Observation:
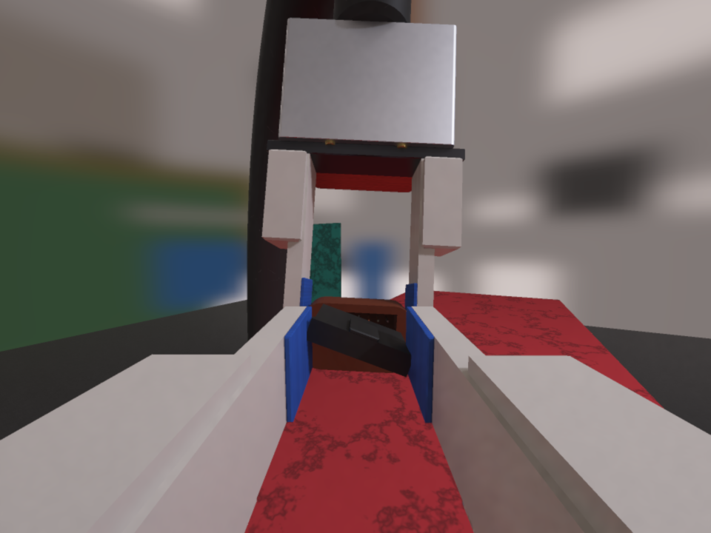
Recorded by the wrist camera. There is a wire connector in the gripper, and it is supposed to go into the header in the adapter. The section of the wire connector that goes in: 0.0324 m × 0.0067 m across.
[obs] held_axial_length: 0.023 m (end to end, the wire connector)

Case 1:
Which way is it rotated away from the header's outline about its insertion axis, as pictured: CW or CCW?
CW
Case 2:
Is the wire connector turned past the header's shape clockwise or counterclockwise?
clockwise
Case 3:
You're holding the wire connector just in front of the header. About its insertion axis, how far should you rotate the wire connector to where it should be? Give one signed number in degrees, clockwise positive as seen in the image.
-18°
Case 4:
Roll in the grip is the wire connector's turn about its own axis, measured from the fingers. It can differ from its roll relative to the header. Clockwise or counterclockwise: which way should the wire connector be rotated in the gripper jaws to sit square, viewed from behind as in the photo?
Counterclockwise
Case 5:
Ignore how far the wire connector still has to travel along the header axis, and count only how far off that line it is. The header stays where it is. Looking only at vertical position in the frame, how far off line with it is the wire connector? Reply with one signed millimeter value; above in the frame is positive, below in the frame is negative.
+2 mm
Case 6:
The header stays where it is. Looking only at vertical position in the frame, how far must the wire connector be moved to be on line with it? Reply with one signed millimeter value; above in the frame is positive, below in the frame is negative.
-2 mm
